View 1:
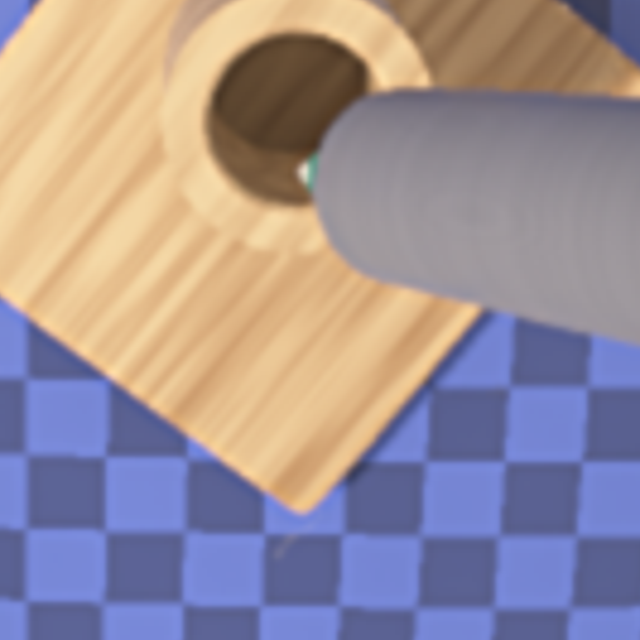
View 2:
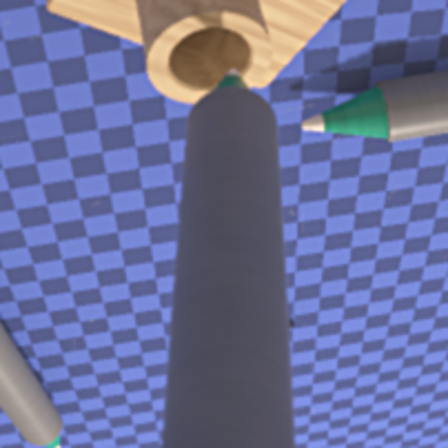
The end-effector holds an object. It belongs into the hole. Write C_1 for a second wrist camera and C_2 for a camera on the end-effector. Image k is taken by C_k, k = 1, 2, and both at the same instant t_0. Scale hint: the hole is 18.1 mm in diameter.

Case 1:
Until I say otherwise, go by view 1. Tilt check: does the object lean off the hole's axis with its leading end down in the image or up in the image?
down

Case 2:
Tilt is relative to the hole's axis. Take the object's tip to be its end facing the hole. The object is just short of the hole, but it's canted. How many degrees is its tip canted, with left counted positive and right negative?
+18°

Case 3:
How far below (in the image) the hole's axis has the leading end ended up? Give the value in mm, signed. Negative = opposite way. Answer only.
4.0

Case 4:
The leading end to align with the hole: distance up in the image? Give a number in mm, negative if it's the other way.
4.0

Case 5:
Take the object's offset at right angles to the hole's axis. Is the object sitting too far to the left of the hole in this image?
No

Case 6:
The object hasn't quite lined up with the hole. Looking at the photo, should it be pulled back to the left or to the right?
It should be pulled back to the left.
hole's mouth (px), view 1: (298,120)
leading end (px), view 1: (309,172)
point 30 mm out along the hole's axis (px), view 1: (315,188)
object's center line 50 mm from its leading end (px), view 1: (544,205)
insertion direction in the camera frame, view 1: [0.05, -0.18, 0.98]
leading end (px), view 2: (232,72)
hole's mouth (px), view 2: (210,59)
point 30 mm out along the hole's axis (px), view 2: (234,163)
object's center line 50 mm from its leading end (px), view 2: (231,203)
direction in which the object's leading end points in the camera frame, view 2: [0.00, -0.64, 0.77]
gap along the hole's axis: 5.7 mm
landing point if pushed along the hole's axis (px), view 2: (228,54)
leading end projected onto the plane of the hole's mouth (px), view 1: (306,159)
